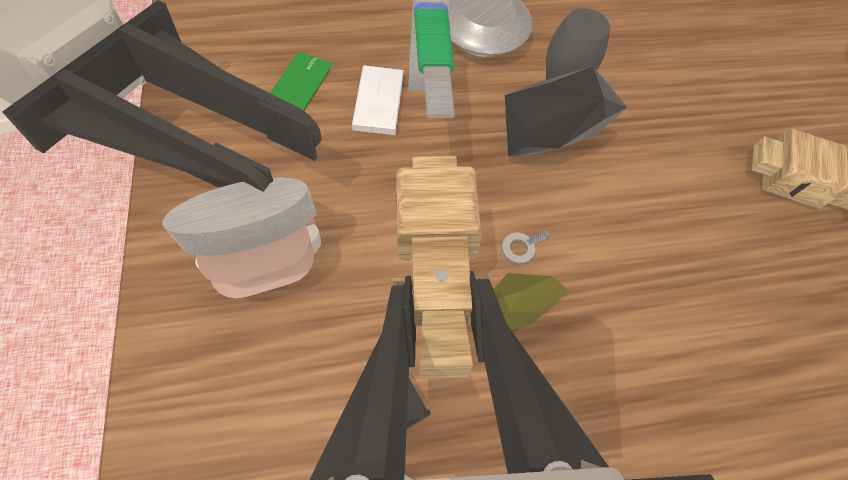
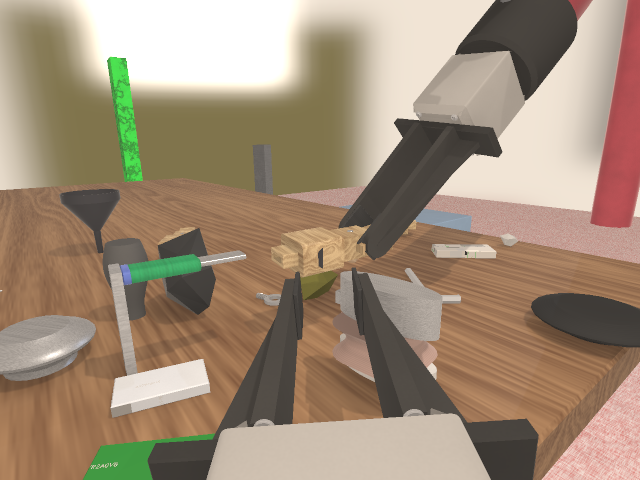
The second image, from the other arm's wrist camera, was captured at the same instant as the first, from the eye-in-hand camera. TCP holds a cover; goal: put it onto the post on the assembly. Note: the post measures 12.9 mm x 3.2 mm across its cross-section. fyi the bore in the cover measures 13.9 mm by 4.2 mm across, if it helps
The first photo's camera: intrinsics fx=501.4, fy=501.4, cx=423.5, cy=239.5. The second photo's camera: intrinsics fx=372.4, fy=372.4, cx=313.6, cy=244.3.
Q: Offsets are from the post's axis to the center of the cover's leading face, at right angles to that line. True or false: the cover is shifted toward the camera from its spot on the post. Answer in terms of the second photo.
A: True
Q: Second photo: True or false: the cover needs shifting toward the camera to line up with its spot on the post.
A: False
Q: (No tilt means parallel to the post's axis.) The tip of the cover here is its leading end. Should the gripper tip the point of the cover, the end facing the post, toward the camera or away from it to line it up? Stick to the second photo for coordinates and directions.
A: Toward the camera
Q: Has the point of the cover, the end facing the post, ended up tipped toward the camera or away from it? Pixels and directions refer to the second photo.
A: Away from it
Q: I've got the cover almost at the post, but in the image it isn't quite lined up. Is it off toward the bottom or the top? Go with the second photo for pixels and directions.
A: bottom
